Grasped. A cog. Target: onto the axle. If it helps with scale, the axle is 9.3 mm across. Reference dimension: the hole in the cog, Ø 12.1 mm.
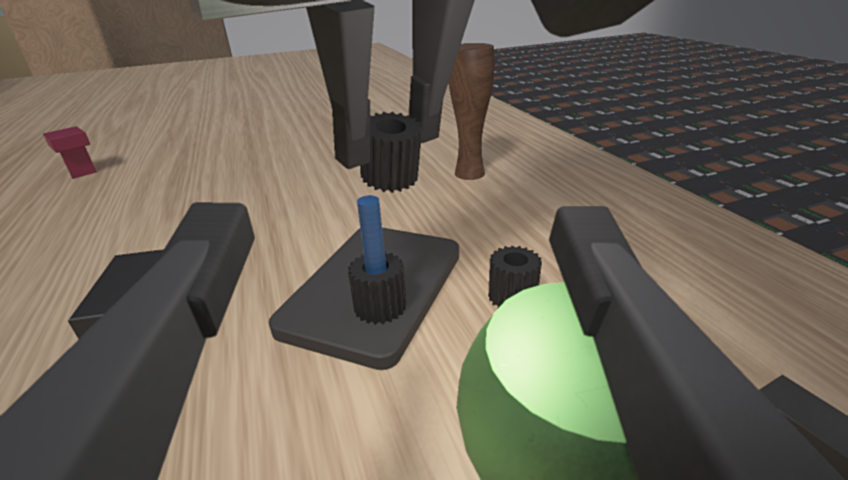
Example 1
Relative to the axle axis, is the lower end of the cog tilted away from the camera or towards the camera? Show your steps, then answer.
If it were straight, the cog would be seen about 67° from end-on
It's seen about 56° from end-on
Its back end leans 67 - 56 = 11° towards the camera, so its lower end points away from the camera
=> Away

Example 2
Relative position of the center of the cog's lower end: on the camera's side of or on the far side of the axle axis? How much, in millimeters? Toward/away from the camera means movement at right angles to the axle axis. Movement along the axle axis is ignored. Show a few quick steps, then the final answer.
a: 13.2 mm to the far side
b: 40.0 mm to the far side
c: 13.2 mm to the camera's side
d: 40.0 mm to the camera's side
Lower end at [389, 175], axle at [367, 200]
Gap along the axis ≈ 4.2 mm
Pushed straight on, it lands at [390, 184]
Its miss has a component of 13.5 px away from the camera
Scale that way ≈ 1.02 px/mm
Offset = 13.5 / 1.02 = 13.2 mm
=> a

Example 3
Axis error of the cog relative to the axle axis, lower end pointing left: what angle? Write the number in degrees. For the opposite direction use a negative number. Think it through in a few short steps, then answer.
Lower end at [389, 175]
20 mm back along its center line: [390, 133]
If it were straight, that would be at [385, 129]
The difference has a component of 4.7 px right
At about 2.49 px/mm, that's 4.7 / 2.49 = 1.9 mm
Its back end leans asin(1.9 / 20) = 5° that way, so its lower end points left
=> 5

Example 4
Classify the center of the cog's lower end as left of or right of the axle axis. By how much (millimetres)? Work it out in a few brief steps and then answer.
Lower end at [389, 175], axle at [367, 200]
Gap along the axis ≈ 4.2 mm
Pushed straight on, it lands at [390, 184]
Its miss has a component of 23.6 px right
Scale that way ≈ 2.39 px/mm
Offset = 23.6 / 2.39 = 9.9 mm
=> Right, 9.9 mm

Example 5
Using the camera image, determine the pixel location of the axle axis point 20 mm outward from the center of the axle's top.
[362, 153]

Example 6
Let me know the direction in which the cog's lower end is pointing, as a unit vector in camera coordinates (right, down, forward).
[-0.08, 0.74, 0.67]

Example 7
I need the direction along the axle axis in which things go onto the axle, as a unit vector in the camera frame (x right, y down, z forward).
[0.04, 0.85, 0.52]

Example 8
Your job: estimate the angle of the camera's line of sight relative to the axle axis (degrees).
64 degrees

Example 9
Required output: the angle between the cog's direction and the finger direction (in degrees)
0 degrees

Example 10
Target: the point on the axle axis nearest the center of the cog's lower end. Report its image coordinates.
[366, 190]
